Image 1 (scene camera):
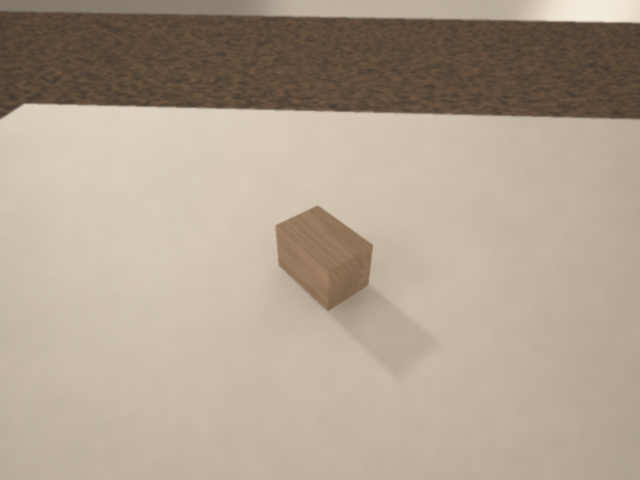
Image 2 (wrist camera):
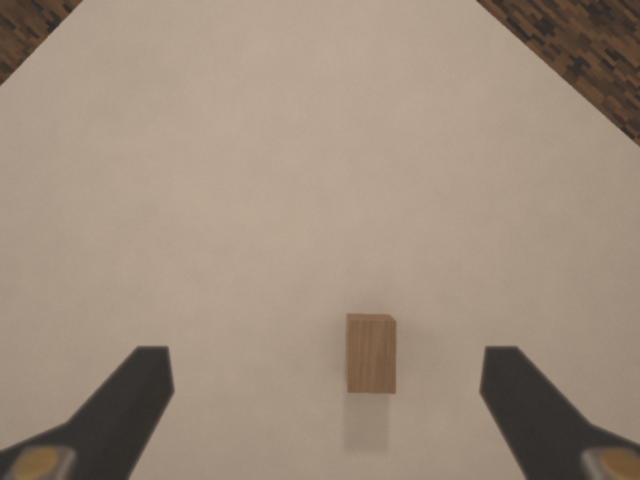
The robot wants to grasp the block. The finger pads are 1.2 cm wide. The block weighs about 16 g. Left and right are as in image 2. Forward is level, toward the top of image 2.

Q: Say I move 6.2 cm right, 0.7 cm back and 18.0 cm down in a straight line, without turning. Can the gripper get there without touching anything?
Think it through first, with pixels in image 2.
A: Path of the gripper's tip: (326, 370) to (424, 302)
Height above the table: 16.7 cm to -1.3 cm
After 15.1 cm, a finger hits the block at (348, 320).
Answer: No.
